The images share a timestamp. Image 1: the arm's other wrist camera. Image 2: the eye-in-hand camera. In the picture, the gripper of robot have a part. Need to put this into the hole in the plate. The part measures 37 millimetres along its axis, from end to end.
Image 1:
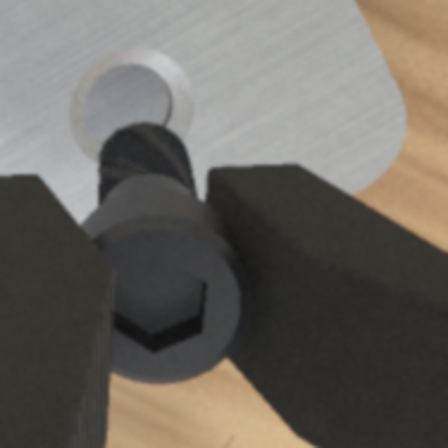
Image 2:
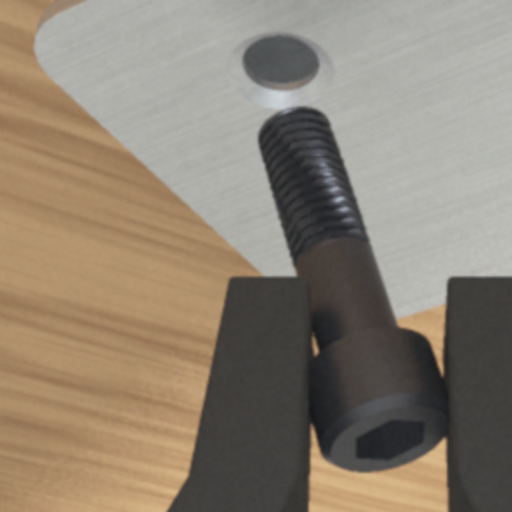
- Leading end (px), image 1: (143, 163)
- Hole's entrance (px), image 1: (131, 110)
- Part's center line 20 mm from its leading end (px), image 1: (150, 230)
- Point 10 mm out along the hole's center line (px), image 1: (164, 135)
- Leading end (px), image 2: (293, 131)
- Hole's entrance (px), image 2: (280, 72)
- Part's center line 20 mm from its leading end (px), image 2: (341, 283)
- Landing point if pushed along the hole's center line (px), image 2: (297, 56)
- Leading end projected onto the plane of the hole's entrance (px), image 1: (110, 135)

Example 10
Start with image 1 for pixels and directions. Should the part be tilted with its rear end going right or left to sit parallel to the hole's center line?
Right

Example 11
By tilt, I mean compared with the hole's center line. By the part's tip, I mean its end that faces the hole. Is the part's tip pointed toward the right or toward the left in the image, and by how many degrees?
Toward the right, 15°

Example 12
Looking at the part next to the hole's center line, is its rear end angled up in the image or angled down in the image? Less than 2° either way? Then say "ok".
ok

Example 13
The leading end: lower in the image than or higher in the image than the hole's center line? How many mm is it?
2.3 mm lower

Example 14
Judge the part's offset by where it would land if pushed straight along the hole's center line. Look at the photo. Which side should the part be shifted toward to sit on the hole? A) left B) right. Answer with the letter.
B

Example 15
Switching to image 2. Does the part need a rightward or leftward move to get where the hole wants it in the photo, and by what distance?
Leftward, 1.7 mm

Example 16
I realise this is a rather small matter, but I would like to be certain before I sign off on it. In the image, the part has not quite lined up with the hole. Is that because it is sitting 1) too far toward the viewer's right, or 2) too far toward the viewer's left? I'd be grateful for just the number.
1

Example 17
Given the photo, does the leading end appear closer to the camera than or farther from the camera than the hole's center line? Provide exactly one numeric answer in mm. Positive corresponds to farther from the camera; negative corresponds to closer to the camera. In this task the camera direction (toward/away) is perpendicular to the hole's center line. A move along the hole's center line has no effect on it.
-2.4

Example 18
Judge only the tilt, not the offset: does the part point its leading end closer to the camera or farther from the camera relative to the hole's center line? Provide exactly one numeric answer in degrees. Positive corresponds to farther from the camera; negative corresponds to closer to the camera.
2

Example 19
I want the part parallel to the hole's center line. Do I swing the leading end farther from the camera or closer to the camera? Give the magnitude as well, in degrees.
2° closer
